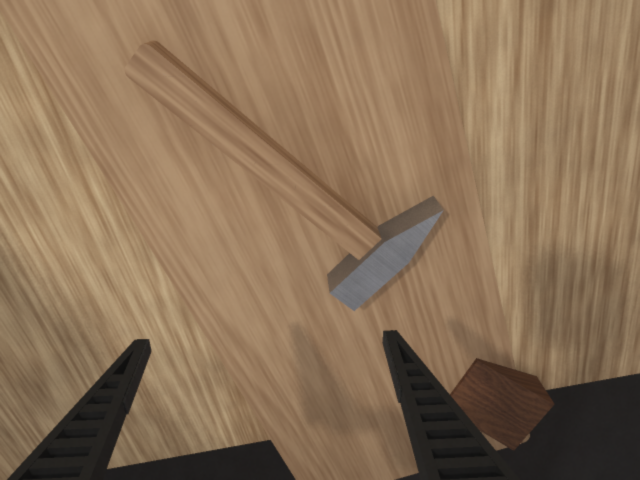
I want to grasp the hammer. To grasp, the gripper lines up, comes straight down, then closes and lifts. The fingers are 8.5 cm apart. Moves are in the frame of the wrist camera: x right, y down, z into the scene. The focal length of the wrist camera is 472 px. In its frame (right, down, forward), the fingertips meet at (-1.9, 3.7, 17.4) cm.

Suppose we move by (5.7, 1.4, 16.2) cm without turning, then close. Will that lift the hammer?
No.

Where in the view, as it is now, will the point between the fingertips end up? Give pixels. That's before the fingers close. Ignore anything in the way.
(373, 312)

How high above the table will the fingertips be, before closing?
0.8 cm

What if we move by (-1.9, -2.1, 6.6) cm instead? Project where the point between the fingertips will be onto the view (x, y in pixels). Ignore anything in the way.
(245, 272)

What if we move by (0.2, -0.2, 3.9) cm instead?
(282, 316)

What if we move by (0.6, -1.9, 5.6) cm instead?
(293, 276)
